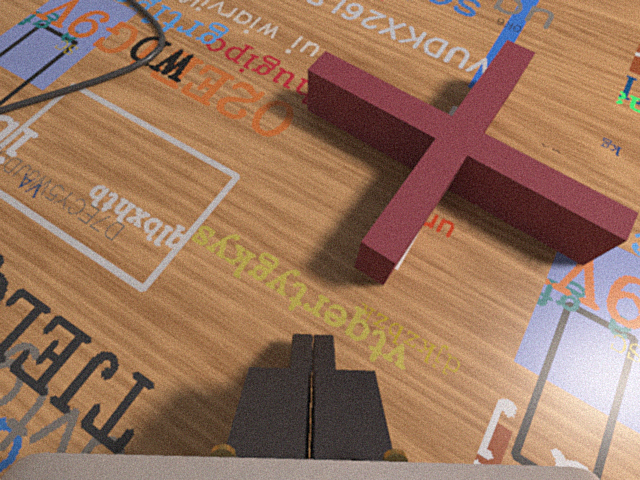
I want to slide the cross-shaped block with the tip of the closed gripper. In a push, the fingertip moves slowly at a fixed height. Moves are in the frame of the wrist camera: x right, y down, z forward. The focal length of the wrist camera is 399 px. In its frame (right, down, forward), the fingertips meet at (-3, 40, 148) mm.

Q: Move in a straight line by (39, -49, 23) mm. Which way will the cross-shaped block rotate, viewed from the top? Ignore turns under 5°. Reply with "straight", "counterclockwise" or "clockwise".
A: straight

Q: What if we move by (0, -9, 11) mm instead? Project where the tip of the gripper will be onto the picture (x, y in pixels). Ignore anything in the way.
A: (313, 318)

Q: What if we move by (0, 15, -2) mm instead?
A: (312, 389)
